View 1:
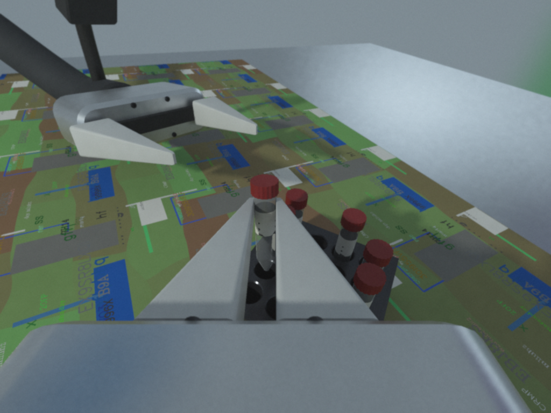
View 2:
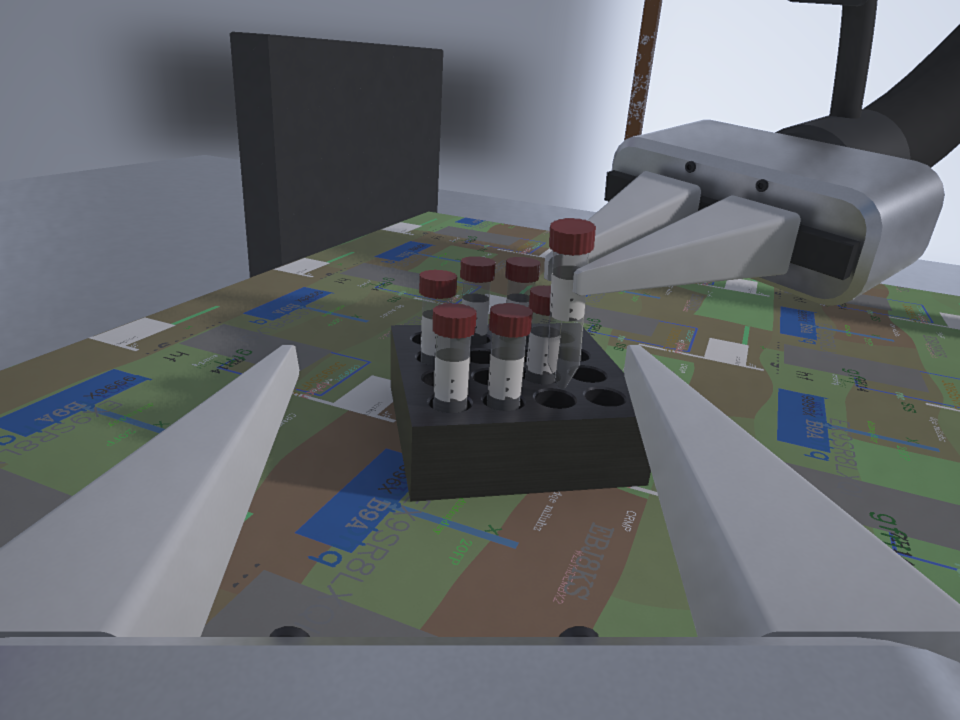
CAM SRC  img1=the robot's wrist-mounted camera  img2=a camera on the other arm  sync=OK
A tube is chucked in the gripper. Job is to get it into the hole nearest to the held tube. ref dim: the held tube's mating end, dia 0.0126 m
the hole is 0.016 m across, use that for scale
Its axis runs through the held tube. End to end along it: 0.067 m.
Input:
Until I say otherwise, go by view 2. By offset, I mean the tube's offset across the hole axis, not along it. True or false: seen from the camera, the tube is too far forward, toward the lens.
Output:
False
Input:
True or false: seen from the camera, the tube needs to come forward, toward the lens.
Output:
True
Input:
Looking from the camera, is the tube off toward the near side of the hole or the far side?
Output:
Far side
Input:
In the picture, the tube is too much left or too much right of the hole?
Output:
Too much right
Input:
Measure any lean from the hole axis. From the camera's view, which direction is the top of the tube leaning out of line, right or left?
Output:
Left
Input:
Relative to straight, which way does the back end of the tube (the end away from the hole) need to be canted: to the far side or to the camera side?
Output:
Far side
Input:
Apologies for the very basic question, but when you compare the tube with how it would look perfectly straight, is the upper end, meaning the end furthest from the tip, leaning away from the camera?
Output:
No
